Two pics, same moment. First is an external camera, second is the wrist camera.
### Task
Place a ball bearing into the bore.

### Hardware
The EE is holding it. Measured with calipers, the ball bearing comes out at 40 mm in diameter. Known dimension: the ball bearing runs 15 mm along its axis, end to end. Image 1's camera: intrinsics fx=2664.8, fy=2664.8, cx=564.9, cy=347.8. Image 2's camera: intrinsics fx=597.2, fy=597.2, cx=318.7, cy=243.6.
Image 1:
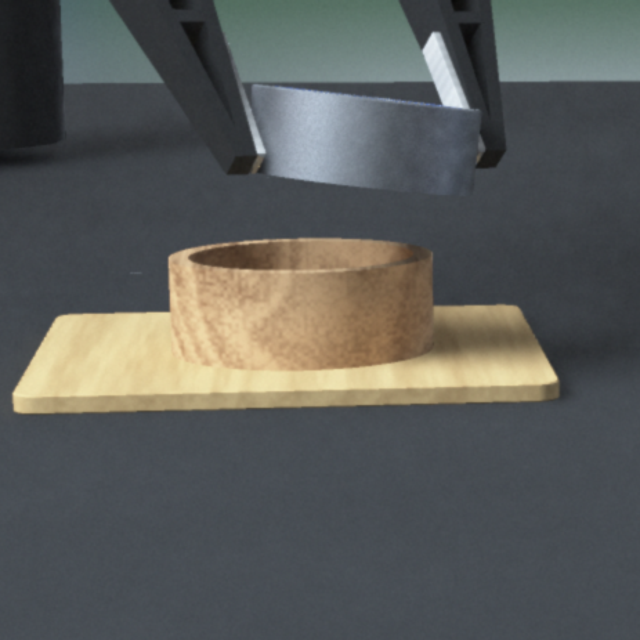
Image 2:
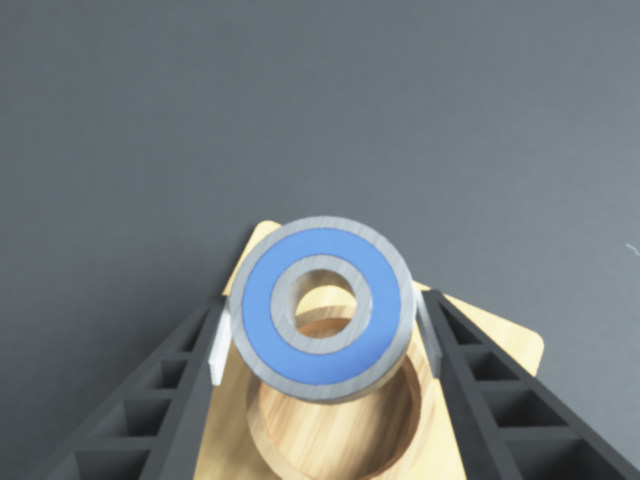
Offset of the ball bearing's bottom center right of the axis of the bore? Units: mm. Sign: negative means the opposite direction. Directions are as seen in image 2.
-3.7
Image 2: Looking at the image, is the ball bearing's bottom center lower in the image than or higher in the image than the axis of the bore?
Higher
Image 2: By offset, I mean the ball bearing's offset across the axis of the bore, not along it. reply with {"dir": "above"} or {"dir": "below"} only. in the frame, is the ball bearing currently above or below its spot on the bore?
{"dir": "above"}
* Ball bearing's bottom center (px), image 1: [358, 182]
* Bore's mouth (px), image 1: [301, 255]
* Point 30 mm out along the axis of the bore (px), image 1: [297, 87]
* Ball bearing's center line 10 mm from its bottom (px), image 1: [364, 124]
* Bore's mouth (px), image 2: [341, 397]
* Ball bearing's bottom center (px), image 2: [327, 317]
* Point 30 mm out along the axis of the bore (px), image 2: [349, 384]
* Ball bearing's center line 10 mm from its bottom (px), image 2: [322, 308]
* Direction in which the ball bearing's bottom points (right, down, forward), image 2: [0.12, 0.32, 0.94]
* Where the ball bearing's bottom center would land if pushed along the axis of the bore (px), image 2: [325, 329]
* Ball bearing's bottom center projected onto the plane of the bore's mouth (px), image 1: [360, 264]
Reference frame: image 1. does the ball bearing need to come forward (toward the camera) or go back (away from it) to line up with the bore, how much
back, 14.0 mm
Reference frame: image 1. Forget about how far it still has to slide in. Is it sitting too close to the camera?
Yes
